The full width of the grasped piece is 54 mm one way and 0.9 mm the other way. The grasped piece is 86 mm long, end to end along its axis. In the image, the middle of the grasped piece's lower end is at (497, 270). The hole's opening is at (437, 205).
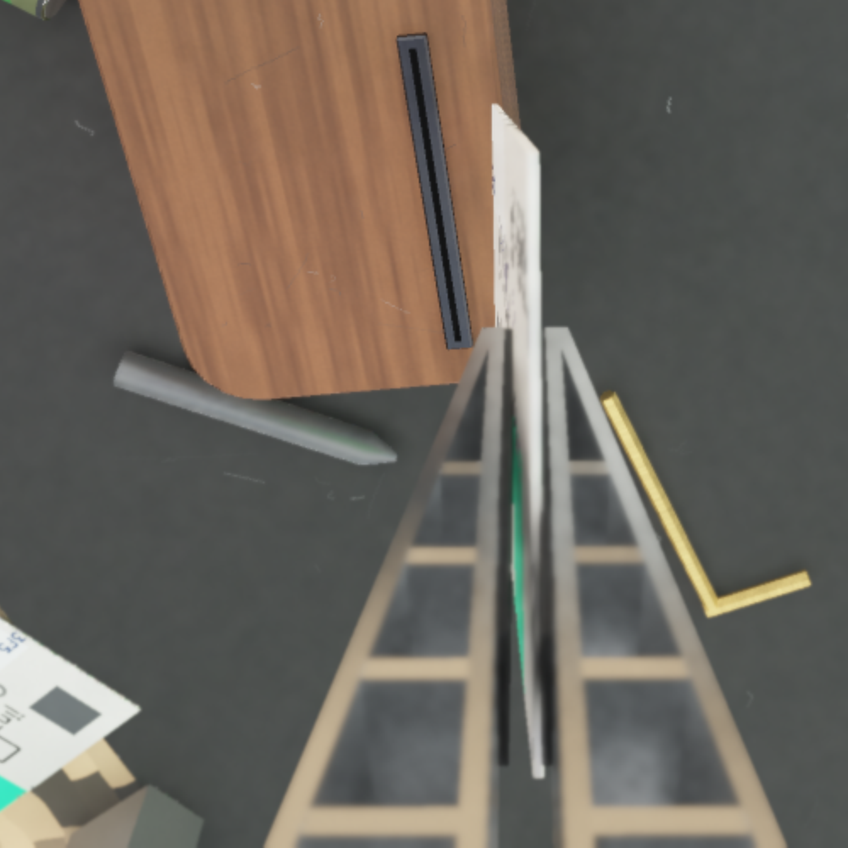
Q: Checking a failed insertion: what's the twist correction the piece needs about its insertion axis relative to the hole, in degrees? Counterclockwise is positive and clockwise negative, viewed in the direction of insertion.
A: 5.9°
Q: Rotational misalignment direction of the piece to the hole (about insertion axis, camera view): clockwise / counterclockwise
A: clockwise
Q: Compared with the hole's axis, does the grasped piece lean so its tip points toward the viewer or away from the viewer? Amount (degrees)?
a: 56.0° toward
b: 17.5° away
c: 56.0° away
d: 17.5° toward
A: b
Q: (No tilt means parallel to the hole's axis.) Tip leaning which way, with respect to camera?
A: Away from the camera.
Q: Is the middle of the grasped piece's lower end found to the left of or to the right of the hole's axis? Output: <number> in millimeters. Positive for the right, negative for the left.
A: +11
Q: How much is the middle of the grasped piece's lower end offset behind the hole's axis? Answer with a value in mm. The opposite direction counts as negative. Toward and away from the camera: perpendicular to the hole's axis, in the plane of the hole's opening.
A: +6
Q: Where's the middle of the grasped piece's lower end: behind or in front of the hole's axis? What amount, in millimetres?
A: 6 mm behind
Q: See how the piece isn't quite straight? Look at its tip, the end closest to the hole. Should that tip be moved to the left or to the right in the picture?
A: Right
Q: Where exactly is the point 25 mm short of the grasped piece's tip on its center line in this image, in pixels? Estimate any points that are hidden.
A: (503, 306)
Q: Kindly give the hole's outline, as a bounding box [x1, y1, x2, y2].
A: [409, 54, 460, 336]
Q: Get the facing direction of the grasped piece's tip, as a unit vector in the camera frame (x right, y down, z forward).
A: [-0.07, -0.17, 0.98]
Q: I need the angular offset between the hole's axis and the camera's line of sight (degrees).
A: 25.7
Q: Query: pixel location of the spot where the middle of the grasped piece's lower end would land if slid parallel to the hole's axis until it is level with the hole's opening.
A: (498, 244)
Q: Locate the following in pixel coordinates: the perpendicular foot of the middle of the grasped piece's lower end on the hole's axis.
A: (432, 229)
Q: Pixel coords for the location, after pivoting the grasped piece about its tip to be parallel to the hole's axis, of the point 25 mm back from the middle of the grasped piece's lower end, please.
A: (492, 355)
